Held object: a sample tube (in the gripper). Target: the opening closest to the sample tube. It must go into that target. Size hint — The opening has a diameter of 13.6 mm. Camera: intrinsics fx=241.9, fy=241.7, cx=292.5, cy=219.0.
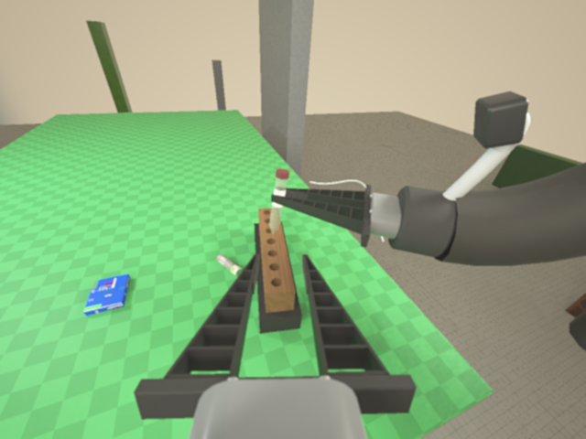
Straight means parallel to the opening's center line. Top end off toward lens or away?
away
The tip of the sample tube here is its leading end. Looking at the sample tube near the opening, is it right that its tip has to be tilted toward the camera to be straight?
No
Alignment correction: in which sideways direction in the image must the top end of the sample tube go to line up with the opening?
Left
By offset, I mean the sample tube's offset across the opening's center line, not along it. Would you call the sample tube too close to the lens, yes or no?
Yes
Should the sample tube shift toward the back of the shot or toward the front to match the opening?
Toward the back
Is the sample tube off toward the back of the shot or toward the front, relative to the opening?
Toward the front
